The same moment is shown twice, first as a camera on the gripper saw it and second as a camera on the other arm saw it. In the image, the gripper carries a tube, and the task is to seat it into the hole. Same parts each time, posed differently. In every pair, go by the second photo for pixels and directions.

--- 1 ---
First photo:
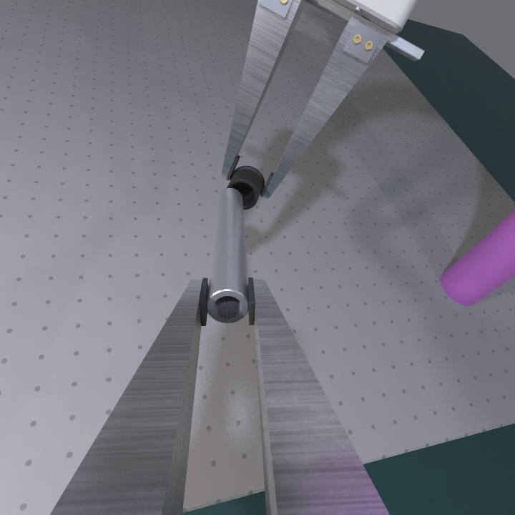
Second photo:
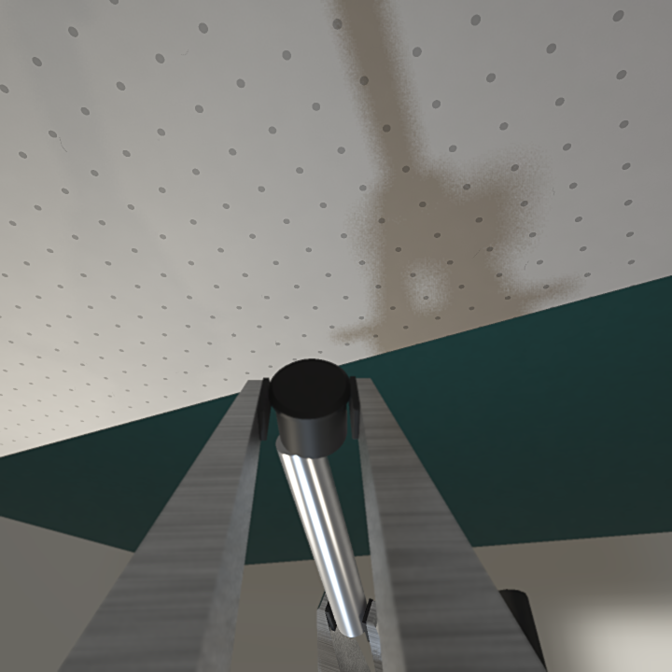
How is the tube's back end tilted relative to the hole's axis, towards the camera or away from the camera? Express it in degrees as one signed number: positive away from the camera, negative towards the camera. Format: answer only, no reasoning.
-11.3
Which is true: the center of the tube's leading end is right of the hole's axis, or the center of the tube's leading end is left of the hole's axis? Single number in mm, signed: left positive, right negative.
5.8
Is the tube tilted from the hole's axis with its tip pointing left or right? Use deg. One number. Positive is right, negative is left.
-7.9
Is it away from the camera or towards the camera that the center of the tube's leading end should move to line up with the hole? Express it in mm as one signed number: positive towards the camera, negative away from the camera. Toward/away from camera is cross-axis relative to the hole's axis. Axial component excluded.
3.5
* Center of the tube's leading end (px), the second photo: [298, 439]
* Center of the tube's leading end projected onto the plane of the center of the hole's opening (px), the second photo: [296, 425]
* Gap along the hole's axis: 8.0 mm

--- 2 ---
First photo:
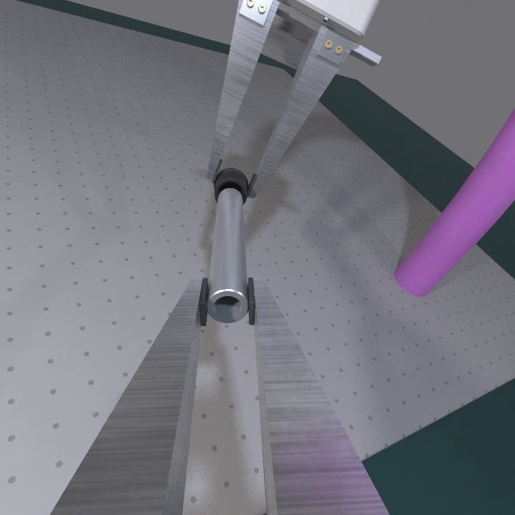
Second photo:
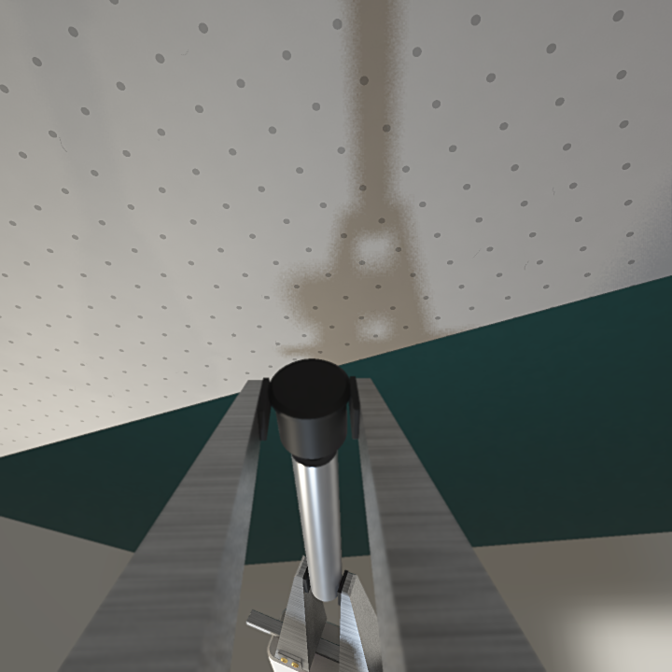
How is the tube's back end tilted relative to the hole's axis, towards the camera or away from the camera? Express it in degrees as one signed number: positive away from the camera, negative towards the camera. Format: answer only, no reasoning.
0.0
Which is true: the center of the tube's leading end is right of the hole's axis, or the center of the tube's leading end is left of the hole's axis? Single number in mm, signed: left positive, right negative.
0.3
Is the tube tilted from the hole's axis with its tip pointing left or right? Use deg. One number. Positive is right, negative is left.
0.0
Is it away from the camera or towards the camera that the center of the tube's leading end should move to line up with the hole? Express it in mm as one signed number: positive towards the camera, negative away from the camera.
0.2
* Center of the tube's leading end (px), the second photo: [314, 447]
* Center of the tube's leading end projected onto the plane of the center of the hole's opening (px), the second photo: [312, 430]
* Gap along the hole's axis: 9.9 mm

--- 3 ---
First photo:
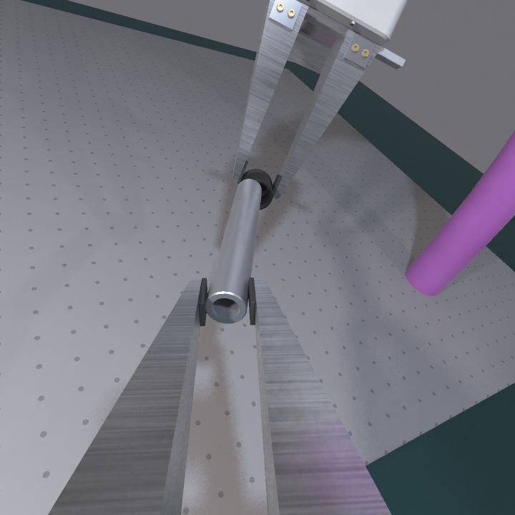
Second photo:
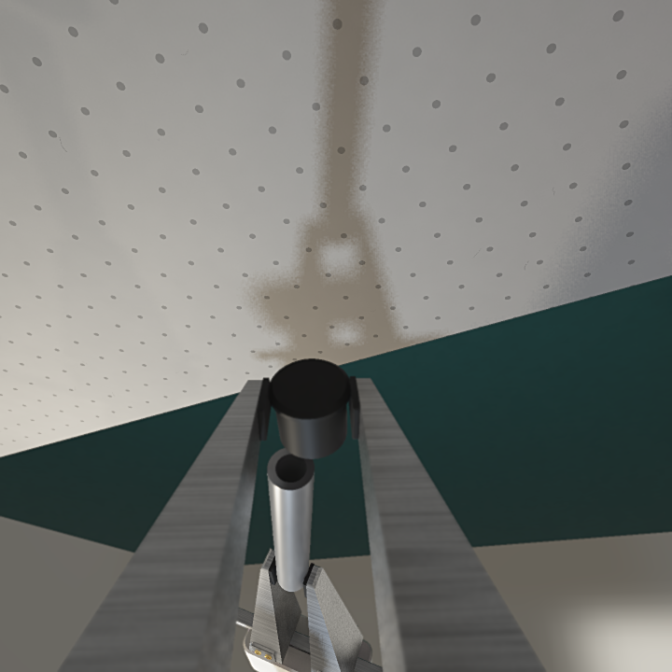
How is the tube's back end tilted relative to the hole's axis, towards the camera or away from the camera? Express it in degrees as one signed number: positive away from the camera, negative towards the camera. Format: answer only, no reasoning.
6.5
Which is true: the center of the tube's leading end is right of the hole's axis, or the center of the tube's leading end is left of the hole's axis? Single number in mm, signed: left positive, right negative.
9.8
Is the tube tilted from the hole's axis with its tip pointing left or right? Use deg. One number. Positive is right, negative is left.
4.0
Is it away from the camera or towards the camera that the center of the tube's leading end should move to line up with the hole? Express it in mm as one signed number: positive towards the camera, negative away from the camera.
-4.4
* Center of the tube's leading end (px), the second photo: [291, 468]
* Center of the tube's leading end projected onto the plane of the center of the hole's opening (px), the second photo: [287, 444]
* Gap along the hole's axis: 14.1 mm
